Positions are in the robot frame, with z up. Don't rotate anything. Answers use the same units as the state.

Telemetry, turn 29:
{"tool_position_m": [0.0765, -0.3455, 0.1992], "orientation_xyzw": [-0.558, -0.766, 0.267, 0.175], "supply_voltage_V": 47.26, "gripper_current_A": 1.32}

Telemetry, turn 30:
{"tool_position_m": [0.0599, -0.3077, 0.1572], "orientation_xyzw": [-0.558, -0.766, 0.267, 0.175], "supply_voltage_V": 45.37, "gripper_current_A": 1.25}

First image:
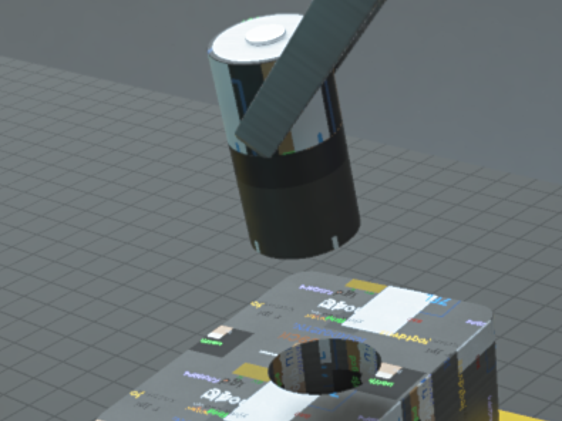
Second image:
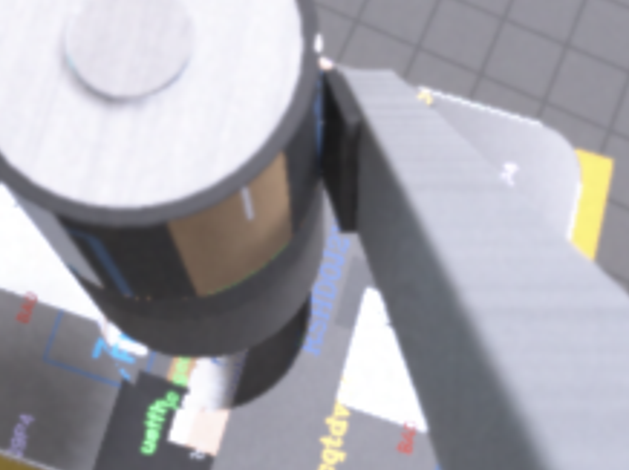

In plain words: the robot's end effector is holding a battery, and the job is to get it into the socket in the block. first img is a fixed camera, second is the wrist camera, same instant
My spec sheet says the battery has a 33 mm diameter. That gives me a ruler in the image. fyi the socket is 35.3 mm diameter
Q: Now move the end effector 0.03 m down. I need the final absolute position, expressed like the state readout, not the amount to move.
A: [0.0599, -0.3077, 0.1272]

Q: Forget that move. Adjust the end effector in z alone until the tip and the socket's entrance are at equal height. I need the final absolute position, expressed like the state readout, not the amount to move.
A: [0.0599, -0.3077, 0.1114]

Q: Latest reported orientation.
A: [-0.558, -0.766, 0.267, 0.175]
